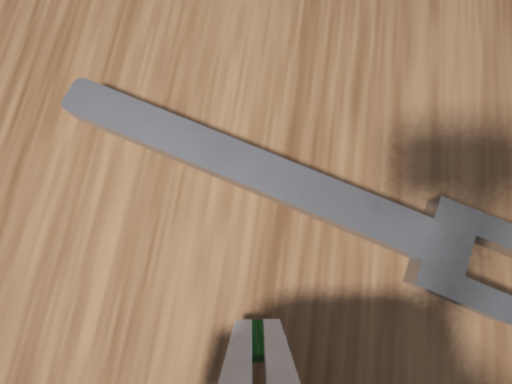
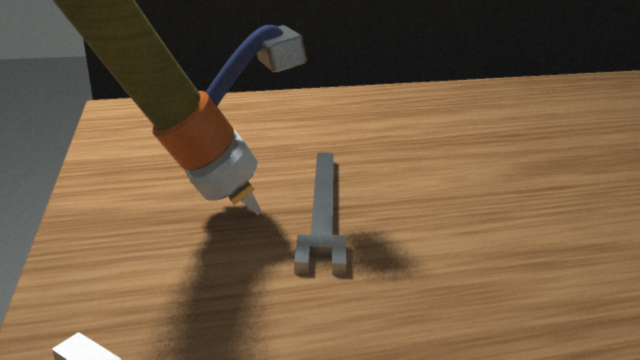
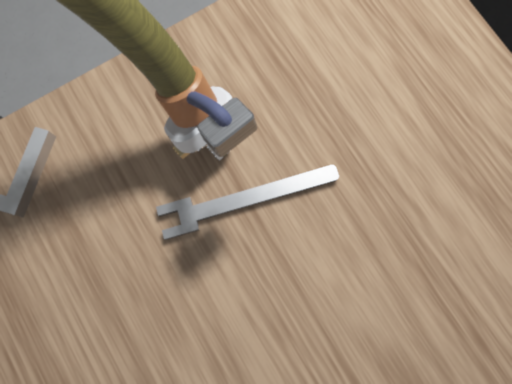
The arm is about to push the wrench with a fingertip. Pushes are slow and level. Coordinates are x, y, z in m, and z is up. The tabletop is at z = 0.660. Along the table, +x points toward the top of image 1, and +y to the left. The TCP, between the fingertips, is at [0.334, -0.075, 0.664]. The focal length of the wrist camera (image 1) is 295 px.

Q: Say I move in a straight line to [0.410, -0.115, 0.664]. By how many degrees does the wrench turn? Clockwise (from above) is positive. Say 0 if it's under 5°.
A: -19

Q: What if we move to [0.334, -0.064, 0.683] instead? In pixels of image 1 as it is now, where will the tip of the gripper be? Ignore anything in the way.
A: [225, 334]

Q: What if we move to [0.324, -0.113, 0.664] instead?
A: [349, 350]
